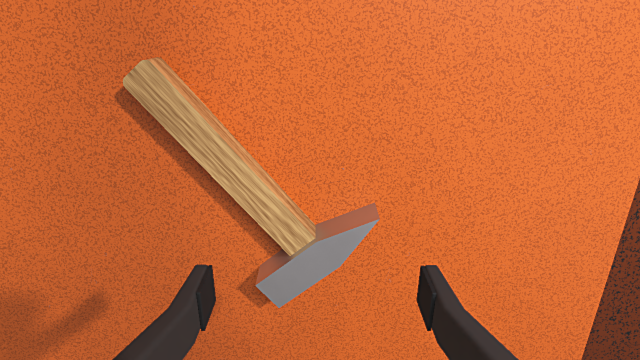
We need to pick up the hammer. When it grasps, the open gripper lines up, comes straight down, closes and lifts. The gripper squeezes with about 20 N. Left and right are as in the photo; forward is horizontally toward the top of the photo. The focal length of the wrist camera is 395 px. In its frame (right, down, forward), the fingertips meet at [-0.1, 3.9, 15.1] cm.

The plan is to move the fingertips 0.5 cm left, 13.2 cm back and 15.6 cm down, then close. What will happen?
It slips out as the fingers close.

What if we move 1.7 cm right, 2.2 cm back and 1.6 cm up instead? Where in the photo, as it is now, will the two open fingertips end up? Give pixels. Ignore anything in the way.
[257, 357] and [469, 357]

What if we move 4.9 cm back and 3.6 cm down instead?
[240, 319] and [392, 319]
